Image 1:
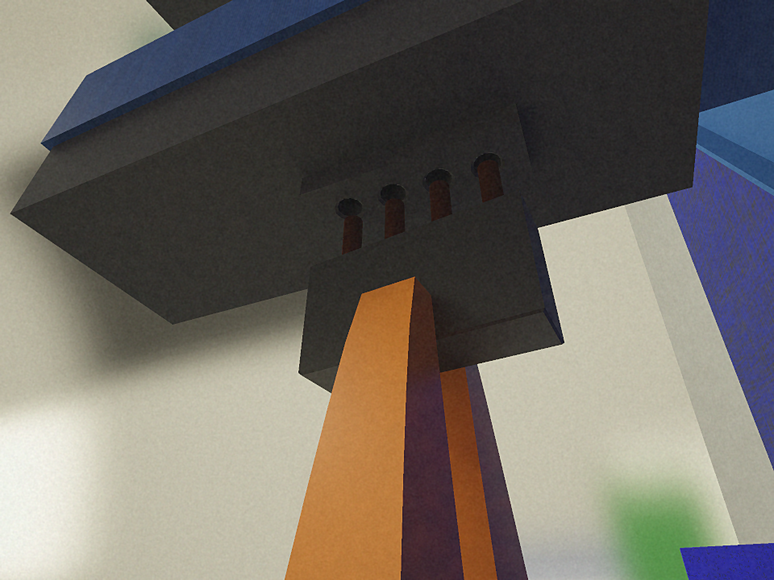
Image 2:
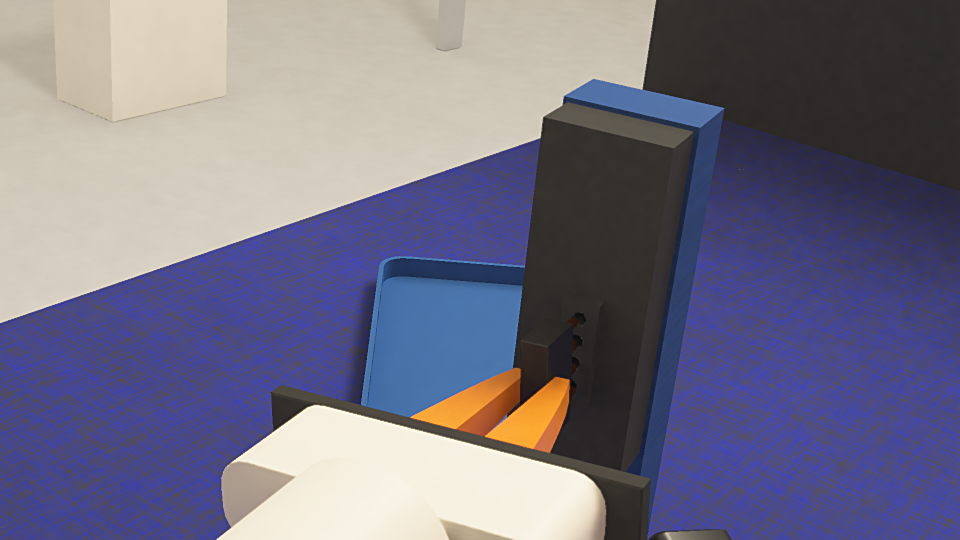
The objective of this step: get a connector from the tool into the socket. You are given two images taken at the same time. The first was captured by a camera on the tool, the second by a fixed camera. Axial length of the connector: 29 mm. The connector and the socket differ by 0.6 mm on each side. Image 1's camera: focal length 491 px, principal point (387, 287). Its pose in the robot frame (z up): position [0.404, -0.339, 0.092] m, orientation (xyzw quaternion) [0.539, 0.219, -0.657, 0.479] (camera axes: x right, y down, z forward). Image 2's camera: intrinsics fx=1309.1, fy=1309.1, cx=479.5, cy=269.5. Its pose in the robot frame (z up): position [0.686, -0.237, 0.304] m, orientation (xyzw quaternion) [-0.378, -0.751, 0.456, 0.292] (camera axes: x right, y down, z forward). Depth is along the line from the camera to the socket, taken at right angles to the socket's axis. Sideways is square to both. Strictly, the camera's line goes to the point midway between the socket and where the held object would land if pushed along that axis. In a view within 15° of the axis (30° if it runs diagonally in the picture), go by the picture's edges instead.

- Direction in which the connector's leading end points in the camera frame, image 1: [0.00, -0.82, 0.57]
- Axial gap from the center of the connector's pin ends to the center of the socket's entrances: 2 mm

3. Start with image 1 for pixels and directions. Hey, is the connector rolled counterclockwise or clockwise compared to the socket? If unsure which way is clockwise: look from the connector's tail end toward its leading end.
Counterclockwise

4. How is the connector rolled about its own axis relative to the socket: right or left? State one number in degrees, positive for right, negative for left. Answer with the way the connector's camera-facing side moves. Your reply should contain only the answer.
-6
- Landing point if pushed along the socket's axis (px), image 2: (575, 353)
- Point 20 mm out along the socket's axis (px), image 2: (549, 378)
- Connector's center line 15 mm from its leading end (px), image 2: (552, 375)
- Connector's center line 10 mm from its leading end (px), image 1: (418, 244)

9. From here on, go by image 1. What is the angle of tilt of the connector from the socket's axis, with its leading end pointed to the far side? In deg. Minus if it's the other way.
-1
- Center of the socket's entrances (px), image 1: (415, 188)
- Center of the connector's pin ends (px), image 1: (416, 196)
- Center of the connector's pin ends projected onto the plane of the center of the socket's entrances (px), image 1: (416, 186)
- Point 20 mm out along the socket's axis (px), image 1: (419, 287)
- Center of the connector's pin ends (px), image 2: (572, 356)

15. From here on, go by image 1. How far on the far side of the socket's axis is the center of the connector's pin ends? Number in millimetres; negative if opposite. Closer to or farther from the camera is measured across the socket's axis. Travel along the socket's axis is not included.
0
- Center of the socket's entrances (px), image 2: (574, 352)
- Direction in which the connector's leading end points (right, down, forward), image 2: [0.46, -0.33, 0.82]

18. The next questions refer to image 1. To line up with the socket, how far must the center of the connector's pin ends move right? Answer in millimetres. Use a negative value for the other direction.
0
